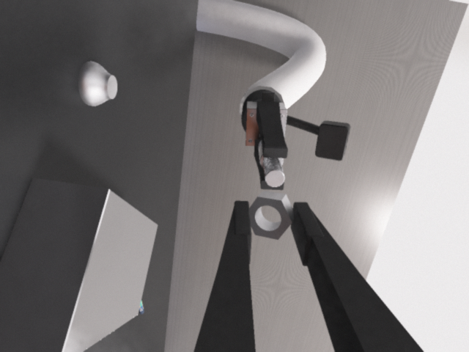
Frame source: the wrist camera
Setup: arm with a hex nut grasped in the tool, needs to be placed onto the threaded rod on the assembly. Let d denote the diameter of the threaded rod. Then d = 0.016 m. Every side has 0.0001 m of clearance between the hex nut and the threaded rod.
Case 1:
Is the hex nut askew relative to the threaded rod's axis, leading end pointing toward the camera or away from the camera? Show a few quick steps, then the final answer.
Leading end at x=273, y=210
10 mm back along its center line: x=269, y=216
If it were straight, that would be at x=274, y=219
The difference has a component of 3.4 px toward the camera
At about 1.35 px/mm, that's 3.4 / 1.35 = 2.5 mm
Its rear end leans asin(2.5 / 10) = 14° that way, so its leading end points away from the camera
Answer: away
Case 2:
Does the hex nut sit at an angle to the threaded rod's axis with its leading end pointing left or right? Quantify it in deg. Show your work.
Leading end at x=273, y=210
10 mm back along its center line: x=269, y=216
If it were straight, that would be at x=274, y=219
The difference has a component of 4.5 px left
At about 1.62 px/mm, that's 4.5 / 1.62 = 2.8 mm
Its rear end leans asin(2.8 / 10) = 16° that way, so its leading end points right
Answer: right, 16°
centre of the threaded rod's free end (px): x=274, y=178
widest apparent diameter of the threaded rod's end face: 18 px
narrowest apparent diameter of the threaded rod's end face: 16 px
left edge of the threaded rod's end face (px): x=265, y=180
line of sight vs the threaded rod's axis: 27°
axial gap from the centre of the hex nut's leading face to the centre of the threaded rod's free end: 44.2 mm
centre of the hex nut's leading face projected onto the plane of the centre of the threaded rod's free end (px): x=268, y=180
